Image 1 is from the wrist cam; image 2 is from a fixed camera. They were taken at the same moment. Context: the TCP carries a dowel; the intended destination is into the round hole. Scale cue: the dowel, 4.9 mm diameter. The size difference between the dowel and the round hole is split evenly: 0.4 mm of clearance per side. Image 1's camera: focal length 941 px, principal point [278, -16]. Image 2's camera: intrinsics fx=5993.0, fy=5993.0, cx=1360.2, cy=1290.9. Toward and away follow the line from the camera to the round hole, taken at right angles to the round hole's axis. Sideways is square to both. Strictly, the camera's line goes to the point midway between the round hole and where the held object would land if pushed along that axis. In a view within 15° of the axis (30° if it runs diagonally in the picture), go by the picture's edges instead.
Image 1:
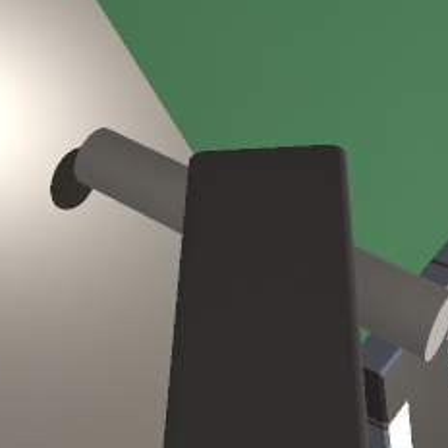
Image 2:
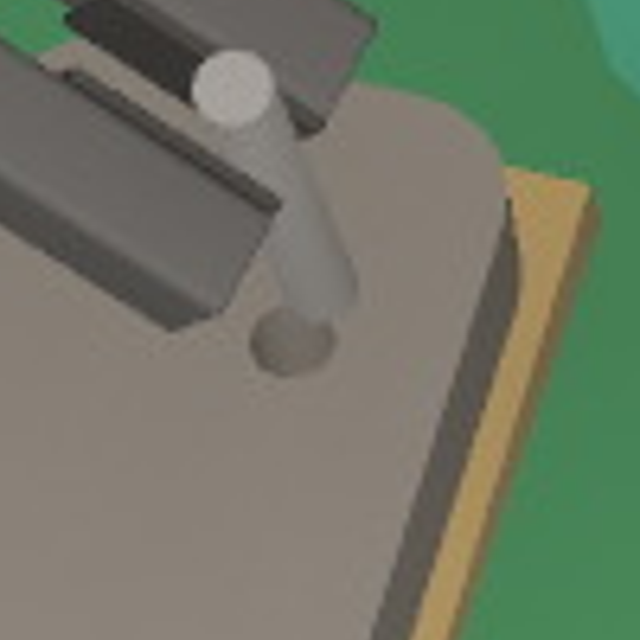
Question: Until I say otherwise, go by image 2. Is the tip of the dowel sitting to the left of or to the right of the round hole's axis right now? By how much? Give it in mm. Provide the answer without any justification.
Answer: Right, 2.7 mm
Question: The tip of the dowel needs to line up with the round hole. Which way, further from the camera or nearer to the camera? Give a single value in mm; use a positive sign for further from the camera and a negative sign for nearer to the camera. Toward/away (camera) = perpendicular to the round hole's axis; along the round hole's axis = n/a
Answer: -1.7
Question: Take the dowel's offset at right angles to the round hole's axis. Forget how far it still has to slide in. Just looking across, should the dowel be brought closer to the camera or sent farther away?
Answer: closer
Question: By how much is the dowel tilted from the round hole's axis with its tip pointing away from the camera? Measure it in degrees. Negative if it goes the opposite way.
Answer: 6
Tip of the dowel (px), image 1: [95, 155]
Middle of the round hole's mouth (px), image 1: [75, 178]
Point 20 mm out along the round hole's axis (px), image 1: [264, 260]
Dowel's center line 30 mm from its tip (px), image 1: [425, 319]
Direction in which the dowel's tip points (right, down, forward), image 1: [-0.84, -0.29, 0.46]
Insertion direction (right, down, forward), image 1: [-0.82, -0.19, 0.54]
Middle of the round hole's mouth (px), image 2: [292, 341]
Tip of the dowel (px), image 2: [322, 289]
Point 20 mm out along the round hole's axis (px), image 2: [252, 185]
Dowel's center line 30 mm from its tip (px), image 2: [236, 96]
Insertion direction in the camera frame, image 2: [-0.04, 0.34, 0.94]
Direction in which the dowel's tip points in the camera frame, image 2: [0.00, 0.23, 0.97]
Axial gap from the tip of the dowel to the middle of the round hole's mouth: 2.8 mm
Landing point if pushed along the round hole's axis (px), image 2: [327, 310]
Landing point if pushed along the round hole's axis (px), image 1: [71, 145]
